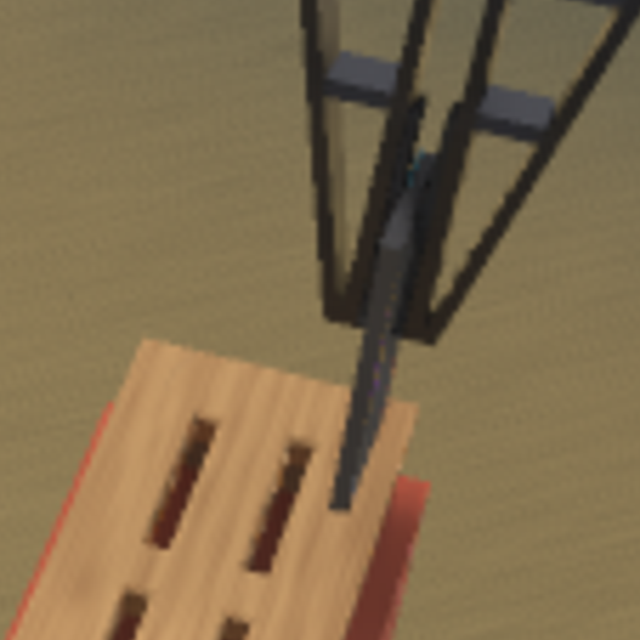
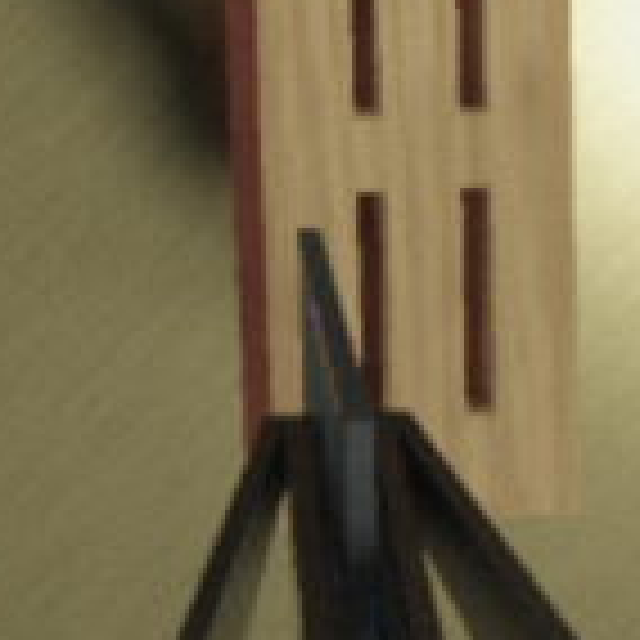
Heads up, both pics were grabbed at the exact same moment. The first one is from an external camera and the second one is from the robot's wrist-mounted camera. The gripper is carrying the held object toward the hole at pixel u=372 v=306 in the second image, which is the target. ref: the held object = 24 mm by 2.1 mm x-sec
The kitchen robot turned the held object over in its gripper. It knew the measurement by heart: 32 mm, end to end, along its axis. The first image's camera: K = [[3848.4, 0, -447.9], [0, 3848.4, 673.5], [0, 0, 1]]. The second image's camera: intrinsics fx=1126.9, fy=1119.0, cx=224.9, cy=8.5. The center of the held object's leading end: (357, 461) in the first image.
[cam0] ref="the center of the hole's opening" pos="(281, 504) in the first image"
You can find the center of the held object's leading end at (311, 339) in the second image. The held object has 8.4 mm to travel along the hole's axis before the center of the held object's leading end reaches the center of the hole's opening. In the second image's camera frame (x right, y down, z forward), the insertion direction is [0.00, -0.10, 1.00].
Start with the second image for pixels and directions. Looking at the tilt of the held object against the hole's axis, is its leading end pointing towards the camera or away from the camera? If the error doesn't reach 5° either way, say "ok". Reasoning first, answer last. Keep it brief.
If it were straight, the held object would be seen about 22° from end-on
It's seen about 30° from end-on
Its back end leans 30 - 22 = 8° away from the camera, so its leading end points towards the camera
So: towards

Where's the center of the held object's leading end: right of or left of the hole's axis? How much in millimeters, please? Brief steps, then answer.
Leading end at (311, 339), hole at (372, 306)
Gap along the axis ≈ 8.4 mm
Pushed straight in, it lands at (305, 308)
Its miss has a component of 64.9 px left
Scale that way ≈ 9.46 px/mm
Offset = 64.9 / 9.46 = 6.9 mm
So: left, 6.9 mm

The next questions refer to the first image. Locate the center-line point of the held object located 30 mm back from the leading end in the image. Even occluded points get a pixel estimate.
(407, 214)

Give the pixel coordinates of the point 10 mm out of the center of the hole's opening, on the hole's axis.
(296, 433)

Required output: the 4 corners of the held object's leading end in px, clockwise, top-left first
(366, 409), (385, 413), (347, 515), (327, 511)

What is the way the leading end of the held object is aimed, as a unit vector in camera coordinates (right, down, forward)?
[-0.06, 0.83, 0.56]

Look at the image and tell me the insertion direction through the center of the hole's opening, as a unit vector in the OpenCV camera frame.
[-0.04, 0.74, 0.67]

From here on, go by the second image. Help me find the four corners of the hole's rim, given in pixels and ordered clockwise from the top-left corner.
(356, 194), (381, 193), (387, 416), (363, 417)

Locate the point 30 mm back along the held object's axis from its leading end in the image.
(357, 552)

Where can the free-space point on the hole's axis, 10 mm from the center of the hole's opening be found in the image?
(385, 343)

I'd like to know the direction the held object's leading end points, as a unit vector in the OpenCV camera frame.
[-0.04, -0.23, 0.97]

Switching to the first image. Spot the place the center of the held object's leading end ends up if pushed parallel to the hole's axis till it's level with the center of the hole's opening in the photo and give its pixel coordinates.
(343, 520)
